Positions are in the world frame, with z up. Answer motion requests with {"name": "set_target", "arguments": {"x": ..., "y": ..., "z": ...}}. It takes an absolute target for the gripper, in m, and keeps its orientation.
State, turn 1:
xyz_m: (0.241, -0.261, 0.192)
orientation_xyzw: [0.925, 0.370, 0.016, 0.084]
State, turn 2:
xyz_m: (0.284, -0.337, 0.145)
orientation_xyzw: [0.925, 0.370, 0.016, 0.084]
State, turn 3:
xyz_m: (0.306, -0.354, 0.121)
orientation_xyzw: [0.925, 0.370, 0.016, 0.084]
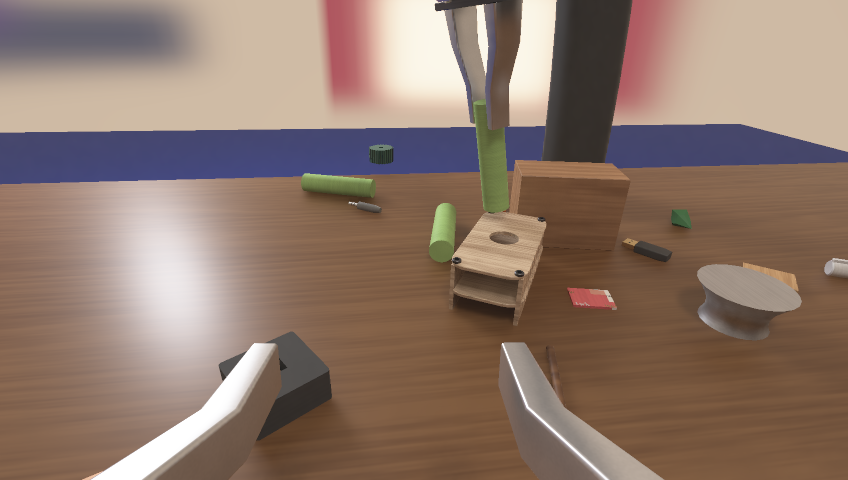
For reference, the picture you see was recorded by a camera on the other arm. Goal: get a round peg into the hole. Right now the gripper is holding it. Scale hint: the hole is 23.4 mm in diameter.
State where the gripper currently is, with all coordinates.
(0.306, -0.354, 0.121)
